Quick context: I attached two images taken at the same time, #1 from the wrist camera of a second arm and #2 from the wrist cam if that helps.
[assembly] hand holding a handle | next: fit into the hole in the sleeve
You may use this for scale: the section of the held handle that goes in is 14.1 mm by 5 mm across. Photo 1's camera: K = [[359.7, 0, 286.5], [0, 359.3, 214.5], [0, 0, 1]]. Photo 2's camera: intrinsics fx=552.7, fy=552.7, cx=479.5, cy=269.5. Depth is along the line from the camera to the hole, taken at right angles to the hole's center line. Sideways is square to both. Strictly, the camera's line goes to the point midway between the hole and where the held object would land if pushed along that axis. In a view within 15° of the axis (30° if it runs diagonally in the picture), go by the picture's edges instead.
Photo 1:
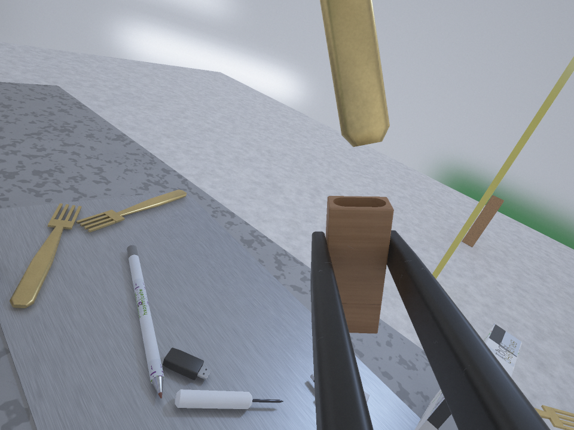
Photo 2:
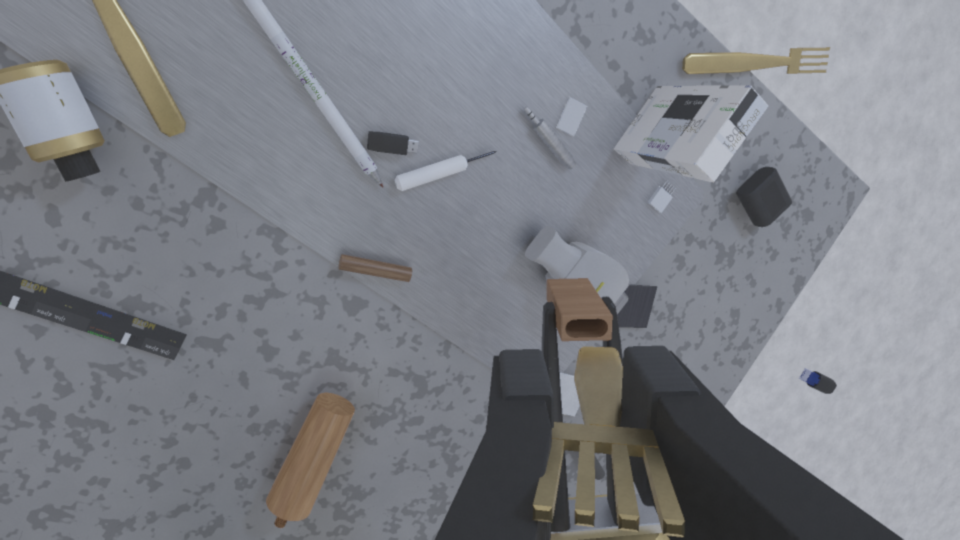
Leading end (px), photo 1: [367, 144]
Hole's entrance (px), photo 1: [359, 202]
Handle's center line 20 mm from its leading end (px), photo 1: [357, 74]
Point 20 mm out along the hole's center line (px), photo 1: [364, 140]
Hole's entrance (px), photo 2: [586, 328]
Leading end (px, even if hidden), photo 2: [598, 352]
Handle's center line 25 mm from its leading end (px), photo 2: [598, 364]
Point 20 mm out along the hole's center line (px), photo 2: [597, 349]
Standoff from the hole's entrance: 19.1 mm
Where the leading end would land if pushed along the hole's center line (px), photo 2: [588, 332]
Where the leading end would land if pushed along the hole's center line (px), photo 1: [362, 204]
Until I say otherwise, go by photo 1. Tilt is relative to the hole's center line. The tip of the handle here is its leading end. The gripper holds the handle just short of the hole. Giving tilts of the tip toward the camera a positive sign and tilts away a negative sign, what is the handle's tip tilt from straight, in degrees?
+13.5°
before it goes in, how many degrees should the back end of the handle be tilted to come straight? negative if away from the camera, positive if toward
+13.5°
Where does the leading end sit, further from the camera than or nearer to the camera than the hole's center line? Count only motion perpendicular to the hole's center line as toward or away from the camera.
Nearer
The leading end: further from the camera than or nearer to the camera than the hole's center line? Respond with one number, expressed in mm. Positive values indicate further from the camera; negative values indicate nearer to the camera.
-1.4
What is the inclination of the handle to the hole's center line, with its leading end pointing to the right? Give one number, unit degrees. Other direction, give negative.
13.7
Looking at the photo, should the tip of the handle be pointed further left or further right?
It should be pointed further left.
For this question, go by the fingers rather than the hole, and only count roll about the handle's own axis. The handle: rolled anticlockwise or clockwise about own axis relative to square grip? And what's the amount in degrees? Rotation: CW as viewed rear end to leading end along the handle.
2.7° clockwise
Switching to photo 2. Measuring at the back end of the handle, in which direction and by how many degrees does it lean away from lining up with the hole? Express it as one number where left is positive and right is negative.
+3.6°
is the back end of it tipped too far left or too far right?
left
